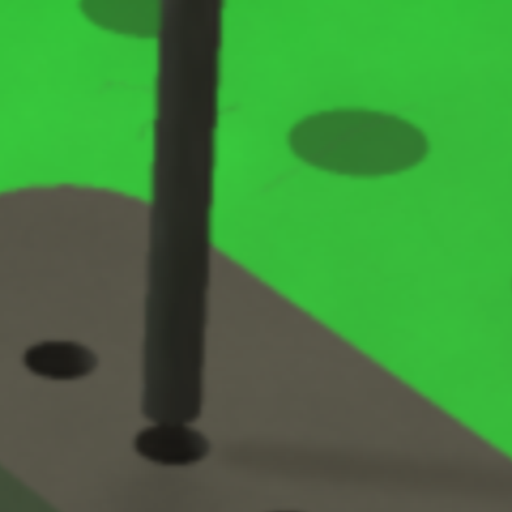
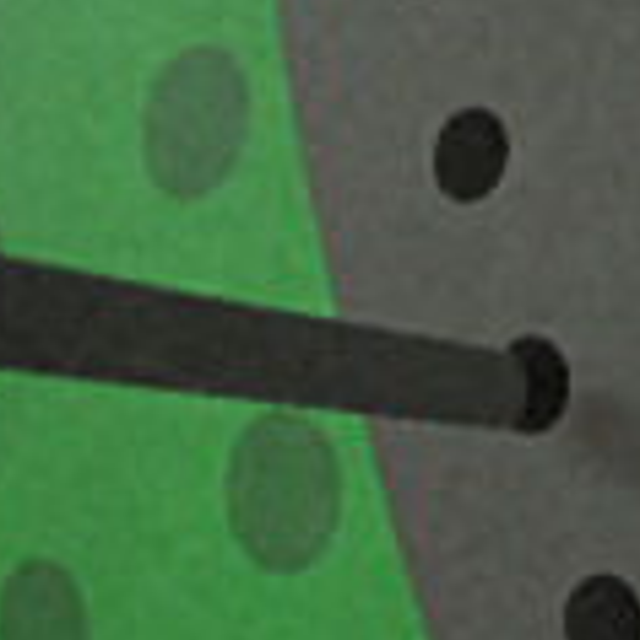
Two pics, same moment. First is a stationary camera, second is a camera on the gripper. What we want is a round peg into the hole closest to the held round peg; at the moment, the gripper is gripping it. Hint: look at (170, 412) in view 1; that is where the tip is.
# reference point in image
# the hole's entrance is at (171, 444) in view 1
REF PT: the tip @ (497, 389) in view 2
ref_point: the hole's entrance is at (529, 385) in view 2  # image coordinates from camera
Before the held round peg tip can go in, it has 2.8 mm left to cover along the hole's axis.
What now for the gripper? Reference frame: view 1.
It's lined up and straight, so push it straight in.
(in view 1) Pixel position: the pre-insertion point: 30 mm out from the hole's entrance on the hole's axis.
(192, 45)
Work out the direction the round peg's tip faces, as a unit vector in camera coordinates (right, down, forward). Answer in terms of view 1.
[-0.01, 0.89, 0.46]
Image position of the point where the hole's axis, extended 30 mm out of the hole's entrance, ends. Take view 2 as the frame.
(163, 327)
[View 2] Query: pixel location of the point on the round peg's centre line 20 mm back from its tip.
(262, 354)
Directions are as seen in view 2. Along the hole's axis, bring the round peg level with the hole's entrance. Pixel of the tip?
(524, 393)
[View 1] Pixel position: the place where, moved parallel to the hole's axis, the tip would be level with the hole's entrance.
(169, 448)
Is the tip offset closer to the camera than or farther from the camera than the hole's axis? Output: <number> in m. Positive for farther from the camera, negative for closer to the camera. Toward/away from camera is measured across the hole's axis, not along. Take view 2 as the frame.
0.0003
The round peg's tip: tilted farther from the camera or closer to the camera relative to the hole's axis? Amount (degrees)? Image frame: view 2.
0 degrees
